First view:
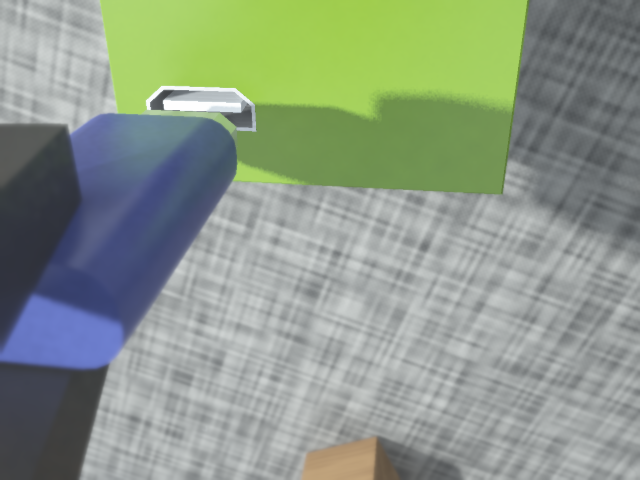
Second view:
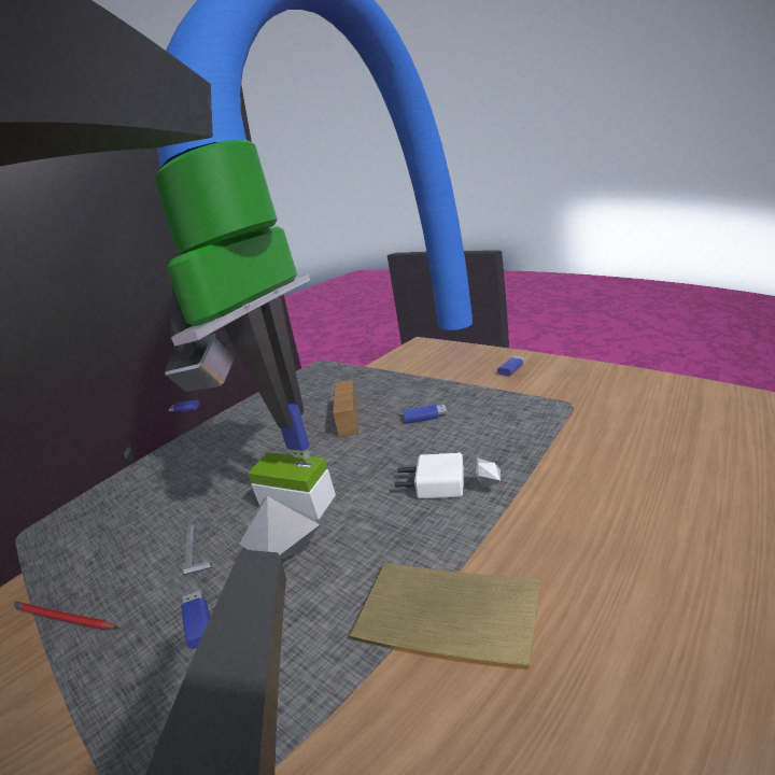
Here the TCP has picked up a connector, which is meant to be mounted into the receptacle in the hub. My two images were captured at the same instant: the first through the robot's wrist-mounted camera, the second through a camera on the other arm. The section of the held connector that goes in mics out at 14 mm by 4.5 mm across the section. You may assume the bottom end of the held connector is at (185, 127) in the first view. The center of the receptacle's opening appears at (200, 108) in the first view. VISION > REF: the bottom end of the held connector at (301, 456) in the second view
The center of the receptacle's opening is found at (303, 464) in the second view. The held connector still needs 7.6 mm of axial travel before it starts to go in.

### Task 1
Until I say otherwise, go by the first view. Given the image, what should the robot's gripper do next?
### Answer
It's lined up and straight, so push it straight in.

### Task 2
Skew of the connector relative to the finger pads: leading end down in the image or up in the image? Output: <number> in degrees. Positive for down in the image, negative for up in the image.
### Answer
1.5
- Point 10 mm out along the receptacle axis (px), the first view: (178, 133)
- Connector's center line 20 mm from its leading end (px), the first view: (125, 188)
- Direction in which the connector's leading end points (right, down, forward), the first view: [0.14, -0.47, 0.87]
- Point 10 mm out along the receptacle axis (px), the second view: (300, 453)
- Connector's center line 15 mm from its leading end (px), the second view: (296, 440)
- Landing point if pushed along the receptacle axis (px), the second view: (303, 464)
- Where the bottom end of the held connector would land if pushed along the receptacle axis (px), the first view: (201, 108)
